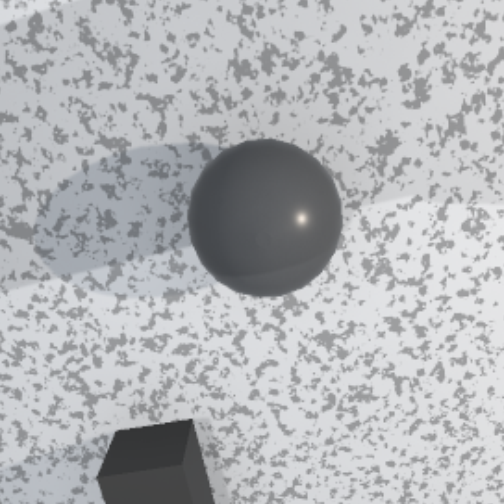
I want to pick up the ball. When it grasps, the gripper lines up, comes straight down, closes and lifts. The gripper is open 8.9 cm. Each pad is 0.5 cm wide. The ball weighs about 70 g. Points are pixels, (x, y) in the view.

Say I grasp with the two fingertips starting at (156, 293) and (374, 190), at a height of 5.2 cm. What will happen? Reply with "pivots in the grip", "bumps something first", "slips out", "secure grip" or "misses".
slips out
